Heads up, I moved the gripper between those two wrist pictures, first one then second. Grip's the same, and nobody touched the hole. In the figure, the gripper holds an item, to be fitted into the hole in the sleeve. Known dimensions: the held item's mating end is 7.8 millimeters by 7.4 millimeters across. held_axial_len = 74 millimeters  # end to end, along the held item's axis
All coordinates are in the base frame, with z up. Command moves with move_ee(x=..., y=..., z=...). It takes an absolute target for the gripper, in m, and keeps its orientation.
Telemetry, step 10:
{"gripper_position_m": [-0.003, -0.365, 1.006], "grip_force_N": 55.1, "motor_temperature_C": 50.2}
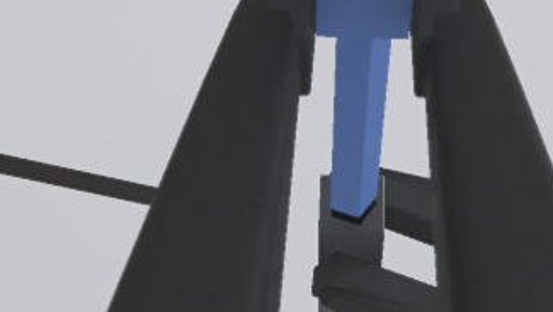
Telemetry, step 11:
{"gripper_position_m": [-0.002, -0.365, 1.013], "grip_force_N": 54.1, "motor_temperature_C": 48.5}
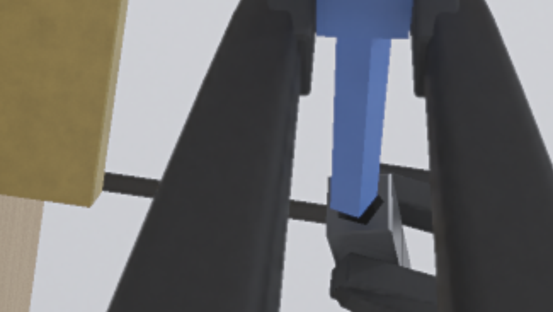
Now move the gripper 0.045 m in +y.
move_ee(x=-0.002, y=-0.320, z=1.013)
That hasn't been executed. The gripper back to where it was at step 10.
move_ee(x=-0.003, y=-0.365, z=1.006)
